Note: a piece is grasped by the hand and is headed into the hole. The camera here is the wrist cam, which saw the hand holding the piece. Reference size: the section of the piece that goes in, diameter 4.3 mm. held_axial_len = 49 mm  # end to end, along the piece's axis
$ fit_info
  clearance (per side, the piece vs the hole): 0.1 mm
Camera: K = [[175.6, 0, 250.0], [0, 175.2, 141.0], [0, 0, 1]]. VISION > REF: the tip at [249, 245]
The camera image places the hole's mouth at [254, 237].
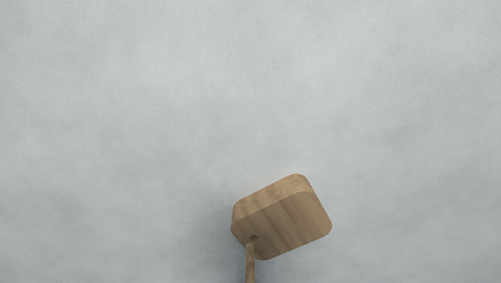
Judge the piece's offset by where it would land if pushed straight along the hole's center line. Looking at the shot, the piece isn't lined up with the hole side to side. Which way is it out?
Left

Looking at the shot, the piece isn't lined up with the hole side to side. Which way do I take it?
Right

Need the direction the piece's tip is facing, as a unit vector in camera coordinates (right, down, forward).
[-0.01, -0.35, 0.94]

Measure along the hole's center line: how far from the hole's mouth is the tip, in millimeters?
5.0 mm

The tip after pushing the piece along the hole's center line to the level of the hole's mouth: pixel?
[249, 237]
